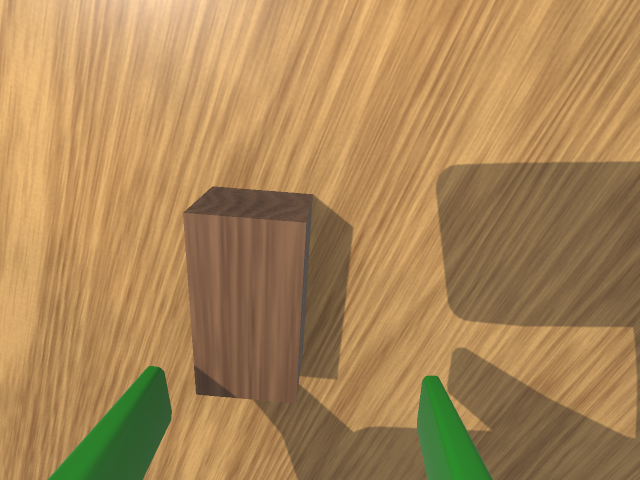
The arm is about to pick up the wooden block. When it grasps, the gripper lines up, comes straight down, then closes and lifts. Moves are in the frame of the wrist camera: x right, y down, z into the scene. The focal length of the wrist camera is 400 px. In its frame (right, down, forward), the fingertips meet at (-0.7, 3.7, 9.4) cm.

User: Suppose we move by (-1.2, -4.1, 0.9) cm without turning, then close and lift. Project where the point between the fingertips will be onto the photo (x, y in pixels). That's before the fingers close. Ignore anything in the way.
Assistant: (247, 223)

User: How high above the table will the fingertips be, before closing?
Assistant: 0.3 cm

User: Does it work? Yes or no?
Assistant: Yes
